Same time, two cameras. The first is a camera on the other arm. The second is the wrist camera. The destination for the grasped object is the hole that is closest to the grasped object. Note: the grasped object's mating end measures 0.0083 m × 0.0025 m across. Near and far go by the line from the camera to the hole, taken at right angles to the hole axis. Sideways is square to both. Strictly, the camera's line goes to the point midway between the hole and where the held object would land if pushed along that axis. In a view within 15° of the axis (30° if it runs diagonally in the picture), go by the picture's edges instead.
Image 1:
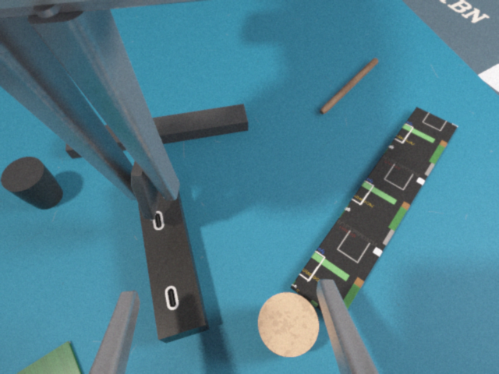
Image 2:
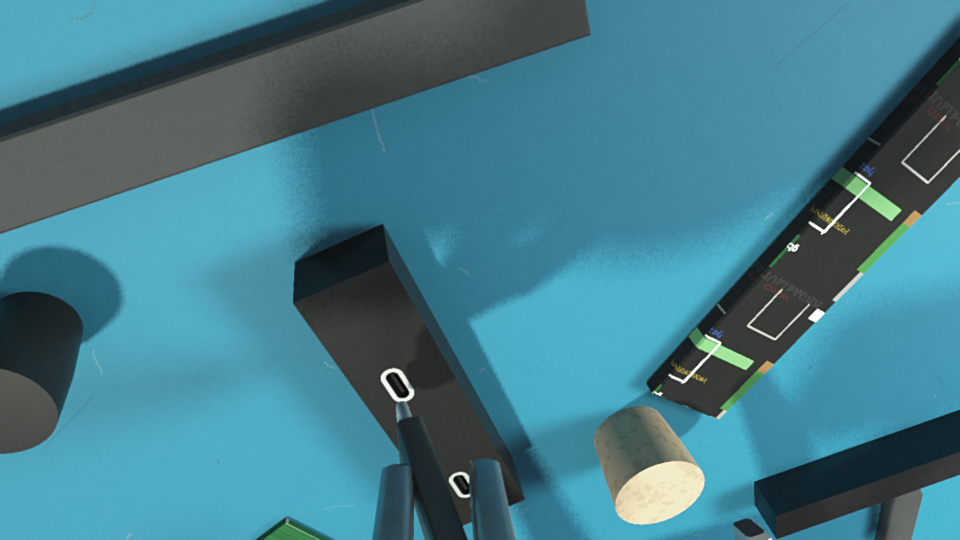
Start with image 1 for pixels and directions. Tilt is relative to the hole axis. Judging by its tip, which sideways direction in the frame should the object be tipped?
Right

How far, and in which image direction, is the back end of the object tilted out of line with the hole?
5° to the right

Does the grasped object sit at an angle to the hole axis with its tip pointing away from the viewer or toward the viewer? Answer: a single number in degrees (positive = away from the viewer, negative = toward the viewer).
+6

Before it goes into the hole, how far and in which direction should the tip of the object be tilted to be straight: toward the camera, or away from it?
6° toward the camera

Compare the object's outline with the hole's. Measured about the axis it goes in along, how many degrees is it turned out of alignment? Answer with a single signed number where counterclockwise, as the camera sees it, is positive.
-21 degrees

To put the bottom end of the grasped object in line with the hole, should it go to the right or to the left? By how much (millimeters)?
0.0 mm

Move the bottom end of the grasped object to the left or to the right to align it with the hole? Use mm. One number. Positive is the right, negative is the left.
0.0
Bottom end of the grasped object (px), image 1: [153, 213]
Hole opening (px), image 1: [158, 220]
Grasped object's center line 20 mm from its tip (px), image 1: [148, 195]
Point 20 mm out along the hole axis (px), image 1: [147, 203]
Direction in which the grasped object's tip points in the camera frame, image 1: [-0.12, 0.46, 0.88]
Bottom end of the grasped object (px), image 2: [401, 413]
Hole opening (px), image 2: [397, 385]
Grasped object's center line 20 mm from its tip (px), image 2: [426, 486]
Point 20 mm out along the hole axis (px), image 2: [407, 452]
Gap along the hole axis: 9.0 mm
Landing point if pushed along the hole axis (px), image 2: [397, 385]
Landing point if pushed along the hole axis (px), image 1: [158, 220]

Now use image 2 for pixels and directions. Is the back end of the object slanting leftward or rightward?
It slants rightward.
